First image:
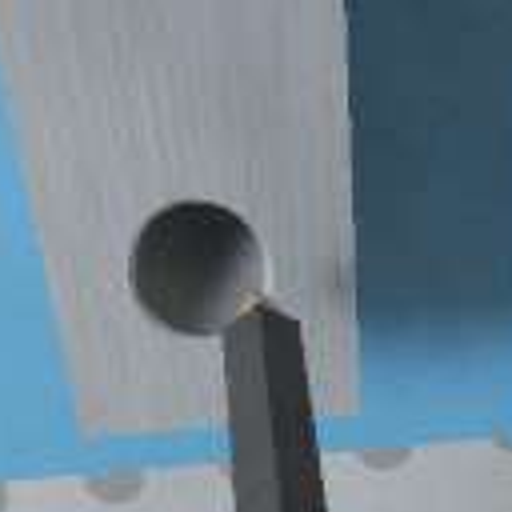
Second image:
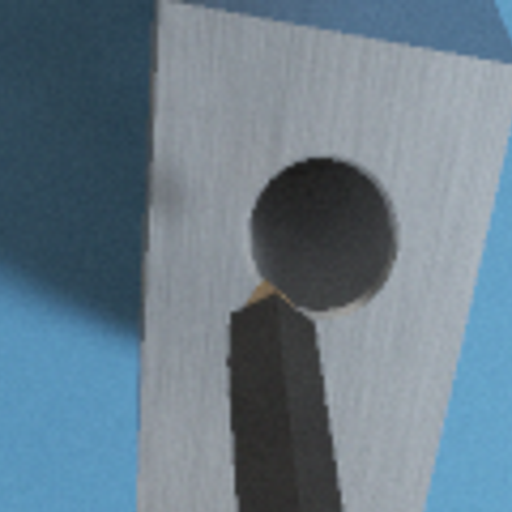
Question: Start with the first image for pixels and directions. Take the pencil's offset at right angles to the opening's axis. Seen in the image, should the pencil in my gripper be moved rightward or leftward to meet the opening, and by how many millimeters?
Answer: Leftward, 6.3 mm

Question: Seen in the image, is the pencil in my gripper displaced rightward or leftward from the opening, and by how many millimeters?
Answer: Rightward, 6.3 mm

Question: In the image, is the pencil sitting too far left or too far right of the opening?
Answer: Right

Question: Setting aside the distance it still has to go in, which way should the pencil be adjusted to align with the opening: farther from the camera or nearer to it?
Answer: Farther
